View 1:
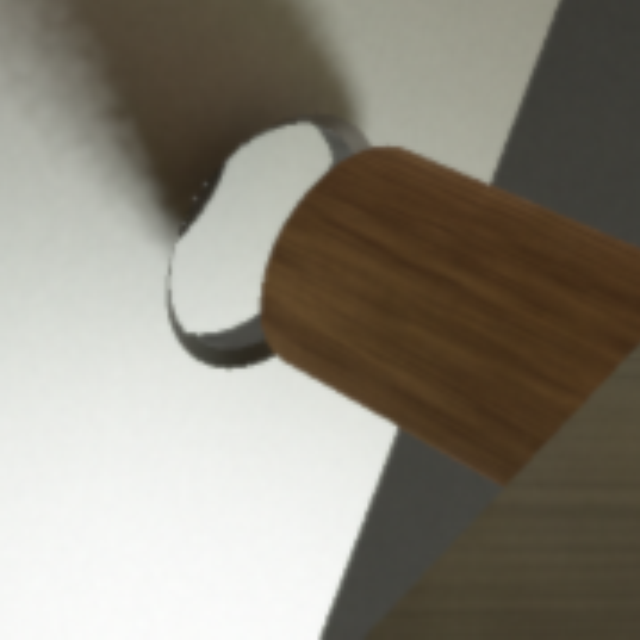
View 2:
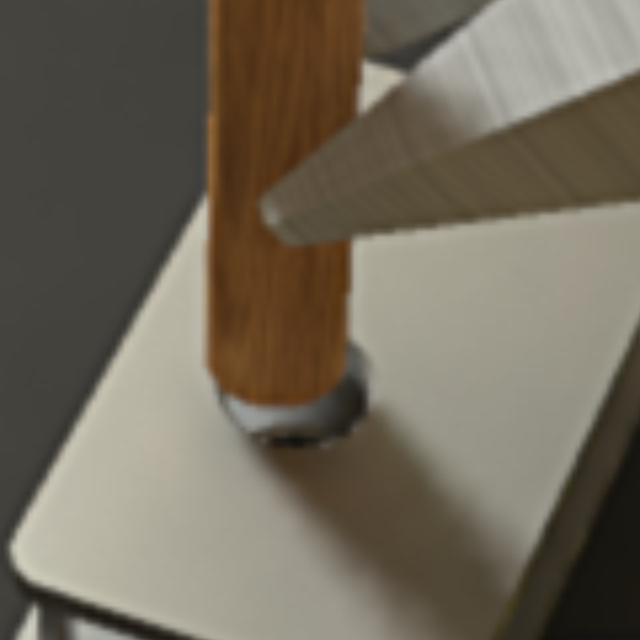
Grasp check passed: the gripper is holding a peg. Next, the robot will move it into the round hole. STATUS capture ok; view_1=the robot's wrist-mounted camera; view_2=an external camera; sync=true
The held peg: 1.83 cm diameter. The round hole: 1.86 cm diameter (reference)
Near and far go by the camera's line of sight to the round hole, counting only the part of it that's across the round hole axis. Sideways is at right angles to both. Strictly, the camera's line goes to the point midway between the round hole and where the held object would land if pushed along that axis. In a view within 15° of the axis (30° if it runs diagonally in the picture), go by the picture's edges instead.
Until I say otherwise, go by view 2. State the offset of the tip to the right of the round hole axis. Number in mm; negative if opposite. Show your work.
Tip at (275,353), round hole at (297,385)
Gap along the axis ≈ 5.6 mm
Pushed straight in, it lands at (275,382)
Its miss has a component of 22.1 px to the left
Scale that way ≈ 7.78 px/mm
Offset = 22.1 / 7.78 = 2.8 mm
Final answer: -2.8
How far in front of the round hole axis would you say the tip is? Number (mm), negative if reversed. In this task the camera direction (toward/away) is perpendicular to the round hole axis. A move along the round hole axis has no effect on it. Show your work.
View 2: tip at (275,353), round hole at (297,385)
View 1: tip at (355,256), round hole at (281,239)
Let g be the gap along the axis, d the offset away from view 2's camera, and s the offset to the right in view 2
s ≈ -2.8 mm
In view 2 it looks 3.9 mm out along the axis: 0.65 g + 0.76 d = 3.9
In view 1 it looks -1.3 mm across the axis (down is positive): 0.83 d + 0.56 s = -1.3
Solving: g = 5.6 mm, d = 0.3 mm
Final answer: -0.3
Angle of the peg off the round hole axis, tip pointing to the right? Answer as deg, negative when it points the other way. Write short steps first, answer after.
Tip at (275,353)
50 mm back along its center line: (285,84)
If it were straight, that would be at (279,83)
The difference has a component of 5.7 px to the right
At about 8.26 px/mm, that's 5.7 / 8.26 = 0.7 mm
Its tail end leans asin(0.7 / 50) = 1° that way, so its tip points to the left
Final answer: -1
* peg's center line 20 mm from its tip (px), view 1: (538,346)
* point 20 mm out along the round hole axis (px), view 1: (460,327)
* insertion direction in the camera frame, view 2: [0.01, 0.73, 0.68]
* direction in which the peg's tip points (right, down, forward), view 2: [-0.01, 0.73, 0.68]
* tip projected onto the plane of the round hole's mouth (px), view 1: (309,234)
